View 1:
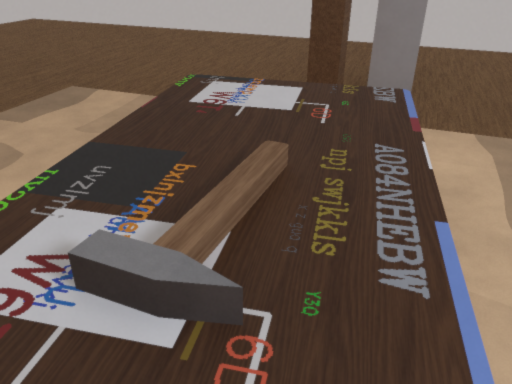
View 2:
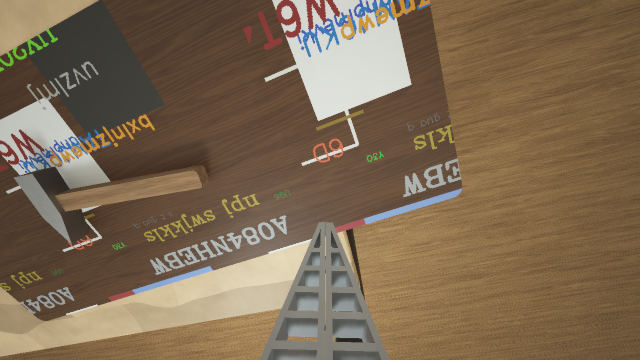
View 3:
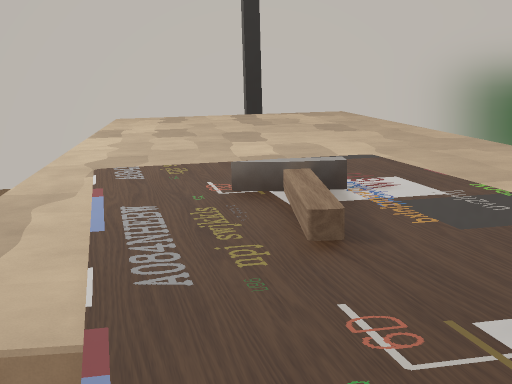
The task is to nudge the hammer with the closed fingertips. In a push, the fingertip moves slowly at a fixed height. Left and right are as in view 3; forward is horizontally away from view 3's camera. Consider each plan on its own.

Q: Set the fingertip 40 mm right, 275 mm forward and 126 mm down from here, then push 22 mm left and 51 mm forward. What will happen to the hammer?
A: It slides, and turns counterclockwise by about 25° (seen from above).

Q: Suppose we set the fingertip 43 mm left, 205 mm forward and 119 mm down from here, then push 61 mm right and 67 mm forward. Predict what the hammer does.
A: It slides, and turns counterclockwise by about 35° (seen from above).

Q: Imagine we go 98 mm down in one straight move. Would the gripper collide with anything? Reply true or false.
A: false
